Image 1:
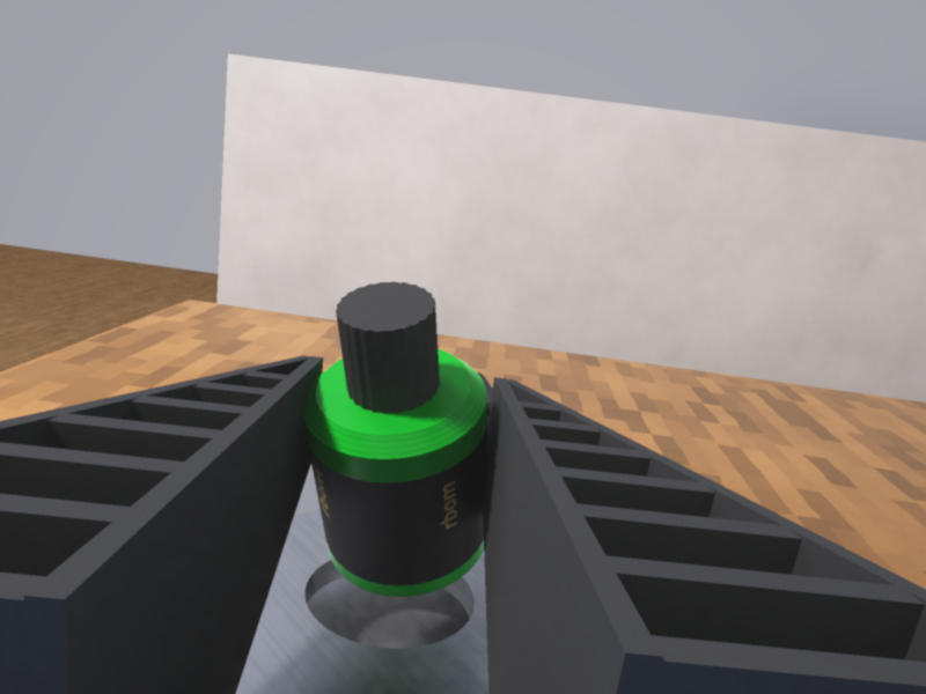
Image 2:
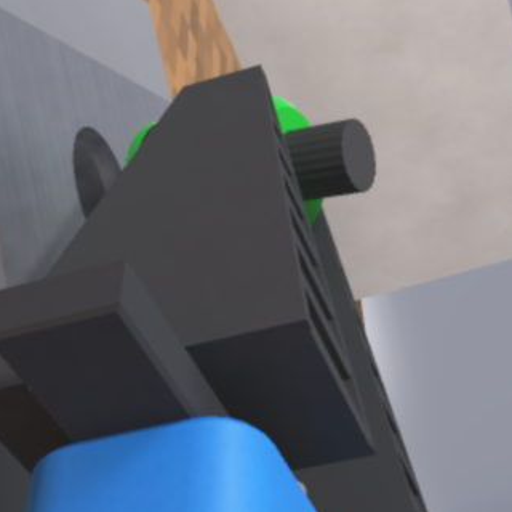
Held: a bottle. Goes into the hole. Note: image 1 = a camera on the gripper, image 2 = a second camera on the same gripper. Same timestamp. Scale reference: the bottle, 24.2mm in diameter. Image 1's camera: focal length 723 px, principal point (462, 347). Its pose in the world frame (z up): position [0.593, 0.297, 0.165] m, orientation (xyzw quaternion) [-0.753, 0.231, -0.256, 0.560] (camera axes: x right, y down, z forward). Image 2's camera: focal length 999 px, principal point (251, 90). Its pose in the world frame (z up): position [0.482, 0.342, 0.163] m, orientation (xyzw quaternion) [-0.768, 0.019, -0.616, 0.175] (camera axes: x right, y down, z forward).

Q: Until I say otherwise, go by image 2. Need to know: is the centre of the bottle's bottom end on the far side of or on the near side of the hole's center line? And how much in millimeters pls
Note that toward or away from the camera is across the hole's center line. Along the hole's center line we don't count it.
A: Far side, 0.8 mm
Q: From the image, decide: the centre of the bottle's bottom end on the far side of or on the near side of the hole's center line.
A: Far side
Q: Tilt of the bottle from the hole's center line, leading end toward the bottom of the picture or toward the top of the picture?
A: Up
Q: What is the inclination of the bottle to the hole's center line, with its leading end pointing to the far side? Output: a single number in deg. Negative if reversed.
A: 20
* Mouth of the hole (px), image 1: (390, 593)
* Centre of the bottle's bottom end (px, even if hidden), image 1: (409, 539)
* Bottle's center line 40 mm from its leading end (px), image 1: (386, 313)
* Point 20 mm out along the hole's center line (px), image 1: (404, 475)
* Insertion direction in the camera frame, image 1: [-0.13, 0.96, 0.24]
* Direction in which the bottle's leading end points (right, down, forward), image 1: [0.03, 0.84, 0.55]
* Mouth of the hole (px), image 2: (105, 195)
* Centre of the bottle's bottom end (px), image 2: (158, 188)
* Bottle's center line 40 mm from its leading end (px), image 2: (352, 156)
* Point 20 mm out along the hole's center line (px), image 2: (206, 164)
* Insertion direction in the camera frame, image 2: [-0.94, 0.29, 0.18]
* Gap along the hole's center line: 9.9 mm
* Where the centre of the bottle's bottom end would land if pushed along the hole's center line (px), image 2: (109, 203)
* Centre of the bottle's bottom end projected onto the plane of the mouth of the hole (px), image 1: (402, 596)
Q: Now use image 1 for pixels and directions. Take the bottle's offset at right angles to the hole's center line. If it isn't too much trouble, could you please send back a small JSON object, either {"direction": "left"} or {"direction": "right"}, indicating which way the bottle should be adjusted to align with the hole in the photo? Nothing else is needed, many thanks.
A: {"direction": "left"}
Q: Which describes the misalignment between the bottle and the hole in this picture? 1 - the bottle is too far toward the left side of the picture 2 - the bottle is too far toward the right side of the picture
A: 2
